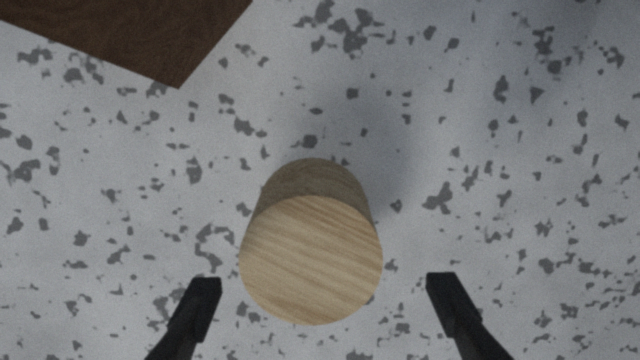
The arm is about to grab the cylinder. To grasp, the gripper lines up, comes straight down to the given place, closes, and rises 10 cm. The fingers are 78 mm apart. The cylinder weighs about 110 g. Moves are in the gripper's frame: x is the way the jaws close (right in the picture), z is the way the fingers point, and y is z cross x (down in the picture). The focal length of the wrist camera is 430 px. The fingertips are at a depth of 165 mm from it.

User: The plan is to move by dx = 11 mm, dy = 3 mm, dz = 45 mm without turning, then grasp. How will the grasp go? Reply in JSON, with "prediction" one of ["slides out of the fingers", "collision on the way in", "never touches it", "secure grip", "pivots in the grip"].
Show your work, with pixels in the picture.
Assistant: Open fingertips: (264, 241) and (424, 238)
Their height above the table: 32 mm
Way in: a finger hits the cylinder at (255, 277).
Answer: {"prediction": "collision on the way in"}

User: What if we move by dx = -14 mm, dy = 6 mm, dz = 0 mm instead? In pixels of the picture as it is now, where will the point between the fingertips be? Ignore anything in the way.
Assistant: (286, 297)

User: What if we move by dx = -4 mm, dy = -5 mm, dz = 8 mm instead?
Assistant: (312, 260)
